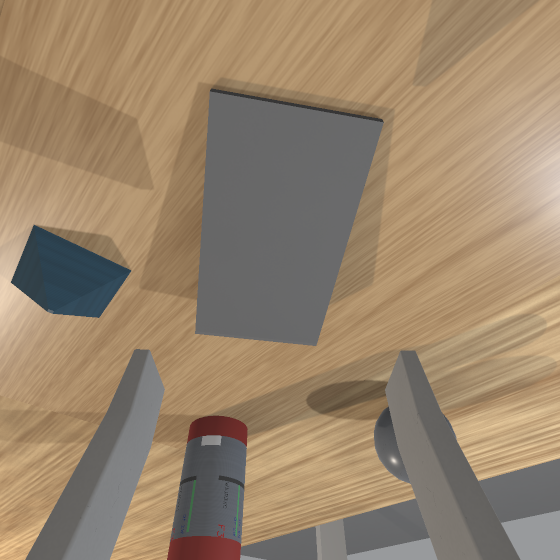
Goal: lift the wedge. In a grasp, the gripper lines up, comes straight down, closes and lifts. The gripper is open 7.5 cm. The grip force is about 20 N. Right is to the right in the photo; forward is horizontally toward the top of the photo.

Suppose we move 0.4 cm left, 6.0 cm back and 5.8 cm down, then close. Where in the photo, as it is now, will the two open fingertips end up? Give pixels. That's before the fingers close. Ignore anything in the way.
(199, 339) and (338, 340)

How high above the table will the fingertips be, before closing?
0.9 cm

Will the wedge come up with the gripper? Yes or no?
No
